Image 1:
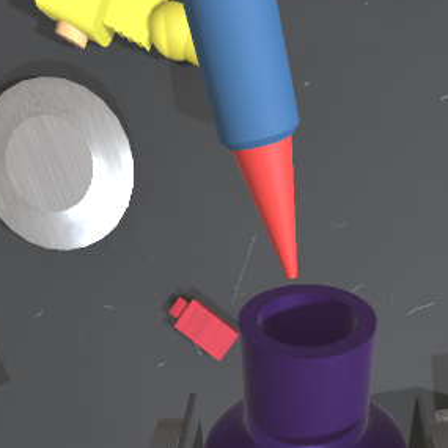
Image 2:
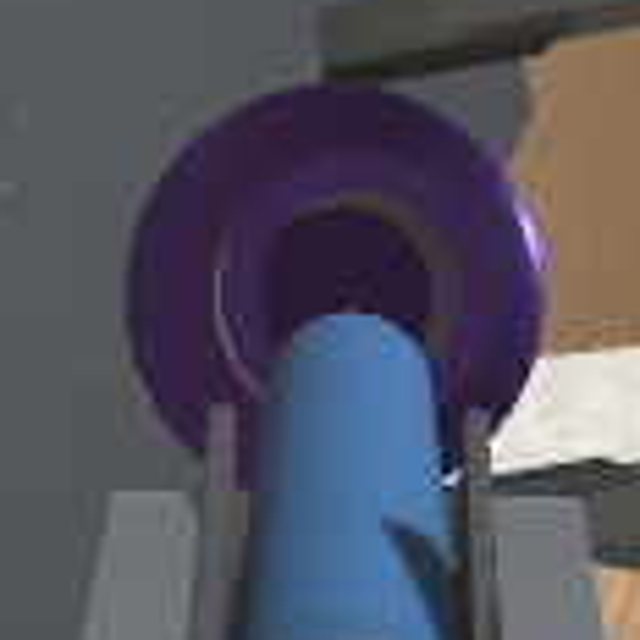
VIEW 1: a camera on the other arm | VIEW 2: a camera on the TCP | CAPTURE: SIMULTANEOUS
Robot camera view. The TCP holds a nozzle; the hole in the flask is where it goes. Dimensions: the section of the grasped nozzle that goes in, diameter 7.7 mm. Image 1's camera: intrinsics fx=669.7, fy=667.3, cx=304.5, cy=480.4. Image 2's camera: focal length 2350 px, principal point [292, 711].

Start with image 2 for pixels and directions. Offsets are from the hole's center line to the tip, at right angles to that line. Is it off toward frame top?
No
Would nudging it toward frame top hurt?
No
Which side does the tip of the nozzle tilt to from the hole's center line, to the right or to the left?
right
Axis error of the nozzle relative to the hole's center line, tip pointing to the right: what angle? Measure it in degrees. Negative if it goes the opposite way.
4
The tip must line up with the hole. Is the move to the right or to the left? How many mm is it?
1.1 mm right
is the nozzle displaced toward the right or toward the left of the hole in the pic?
toward the left
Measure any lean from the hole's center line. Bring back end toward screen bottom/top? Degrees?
Toward screen top, 13°
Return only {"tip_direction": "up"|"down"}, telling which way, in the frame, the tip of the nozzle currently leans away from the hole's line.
{"tip_direction": "up"}
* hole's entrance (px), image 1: [307, 318]
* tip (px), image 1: [291, 276]
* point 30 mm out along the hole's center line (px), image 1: [310, 84]
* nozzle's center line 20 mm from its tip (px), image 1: [256, 119]
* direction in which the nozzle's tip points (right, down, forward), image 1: [0.20, 0.77, 0.61]
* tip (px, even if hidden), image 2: [350, 326]
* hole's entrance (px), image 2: [359, 292]
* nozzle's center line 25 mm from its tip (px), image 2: [348, 420]
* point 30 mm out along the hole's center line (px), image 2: [400, 280]
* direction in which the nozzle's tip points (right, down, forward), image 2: [0.03, -0.37, 0.93]
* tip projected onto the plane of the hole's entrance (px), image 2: [343, 327]
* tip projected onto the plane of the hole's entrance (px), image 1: [292, 312]
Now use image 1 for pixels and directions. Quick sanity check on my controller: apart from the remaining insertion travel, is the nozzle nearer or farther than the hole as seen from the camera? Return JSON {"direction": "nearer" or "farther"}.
{"direction": "farther"}
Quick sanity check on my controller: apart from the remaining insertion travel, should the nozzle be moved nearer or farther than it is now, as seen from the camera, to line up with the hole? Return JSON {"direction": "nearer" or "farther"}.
{"direction": "nearer"}
